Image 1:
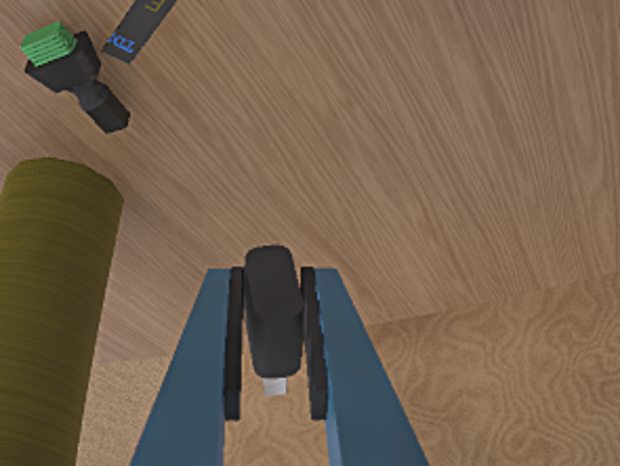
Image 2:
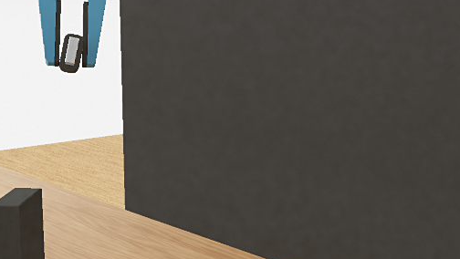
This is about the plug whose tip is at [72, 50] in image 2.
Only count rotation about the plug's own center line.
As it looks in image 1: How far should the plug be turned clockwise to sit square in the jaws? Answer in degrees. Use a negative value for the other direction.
8.7

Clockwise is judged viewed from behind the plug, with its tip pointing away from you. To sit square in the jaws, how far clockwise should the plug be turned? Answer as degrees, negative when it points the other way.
8.7
